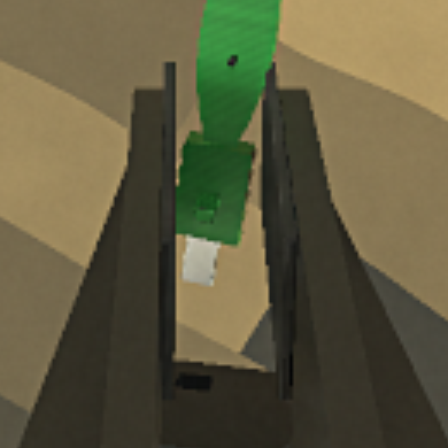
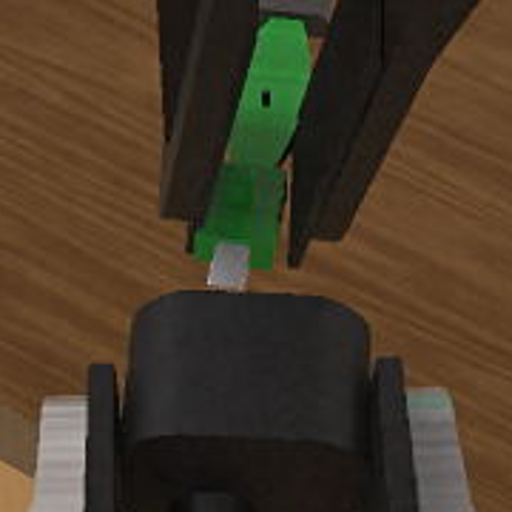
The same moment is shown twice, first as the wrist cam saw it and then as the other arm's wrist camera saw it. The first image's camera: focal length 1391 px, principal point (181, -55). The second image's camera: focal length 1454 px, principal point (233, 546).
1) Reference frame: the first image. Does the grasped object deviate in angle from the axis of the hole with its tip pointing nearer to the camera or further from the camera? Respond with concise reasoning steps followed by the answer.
If it were straight, the grasped object would be seen about 60° from end-on
It's seen about 64° from end-on
Its back end leans 64 - 60 = 4° further from the camera, so its tip points nearer to the camera
Answer: Nearer

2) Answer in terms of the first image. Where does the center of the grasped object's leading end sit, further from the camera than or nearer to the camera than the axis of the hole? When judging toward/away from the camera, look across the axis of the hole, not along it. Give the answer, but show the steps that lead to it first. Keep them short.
The first image: tip at (197, 278), hole at (194, 382)
The second image: tip at (224, 294), hole at (222, 369)
Let g be the gap along the axis, d the offset away from the first image's camera, and s the offset to the right in the first image
s ≈ 0.1 mm
In the first image it looks 11.5 mm out along the axis: 0.82 g + 0.57 d = 11.5
In the second image it looks 7.6 mm out along the axis: 0.82 g - 0.57 d - 0.07 s = 7.6
Solving: g = 11.7 mm, d = 3.4 mm
Answer: Further

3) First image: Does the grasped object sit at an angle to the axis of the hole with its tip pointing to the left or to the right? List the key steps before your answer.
Tip at (197, 278)
30 mm back along its center line: (238, 34)
If it were straight, that would be at (204, 36)
The difference has a component of 35.1 px to the right
At about 9.04 px/mm, that's 35.1 / 9.04 = 3.9 mm
Its back end leans asin(3.9 / 30) = 7° that way, so its tip points to the left
Answer: Left
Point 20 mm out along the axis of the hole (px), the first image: (198, 228)
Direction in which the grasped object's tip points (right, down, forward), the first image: [-0.15, 0.96, 0.23]
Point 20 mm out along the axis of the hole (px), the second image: (232, 207)
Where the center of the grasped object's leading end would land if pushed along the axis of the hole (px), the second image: (218, 389)
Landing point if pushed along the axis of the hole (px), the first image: (195, 365)
